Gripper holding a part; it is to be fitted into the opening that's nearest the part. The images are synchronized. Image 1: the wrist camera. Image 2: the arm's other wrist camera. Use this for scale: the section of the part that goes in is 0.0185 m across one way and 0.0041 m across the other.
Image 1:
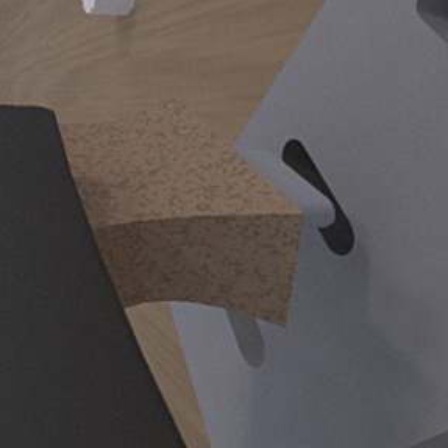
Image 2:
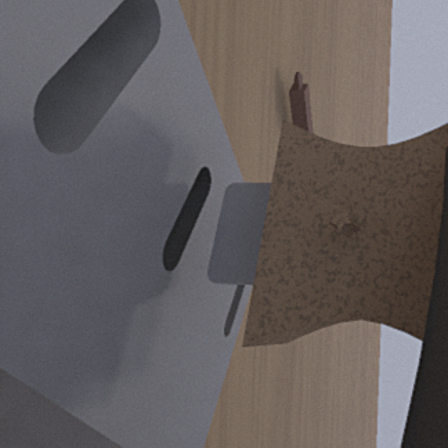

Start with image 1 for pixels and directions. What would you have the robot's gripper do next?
Swing the part's tail end 7° toward the top of the picture and 3° nearer to the camera, pivoting on its leading end. Roll it 23° clockwise, as seen from its tail end. Shift the part 0.001 m toward the bottom of the picture and 0.003 m further from the camera. Then slide it straight in.
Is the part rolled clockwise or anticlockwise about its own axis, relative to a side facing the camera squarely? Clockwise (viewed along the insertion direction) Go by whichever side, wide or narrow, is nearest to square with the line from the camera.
clockwise
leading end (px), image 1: (296, 184)
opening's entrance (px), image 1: (314, 193)
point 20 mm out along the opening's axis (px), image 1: (194, 190)
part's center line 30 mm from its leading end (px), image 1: (106, 202)
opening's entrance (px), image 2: (189, 215)
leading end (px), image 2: (221, 231)
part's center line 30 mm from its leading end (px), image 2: (382, 234)
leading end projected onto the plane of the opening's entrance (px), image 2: (193, 230)
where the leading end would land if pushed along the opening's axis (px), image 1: (328, 185)
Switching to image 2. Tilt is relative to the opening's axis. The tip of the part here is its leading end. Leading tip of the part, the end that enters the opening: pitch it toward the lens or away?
Toward the lens
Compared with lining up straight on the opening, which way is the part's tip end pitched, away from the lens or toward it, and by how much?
Away from the lens, 8°
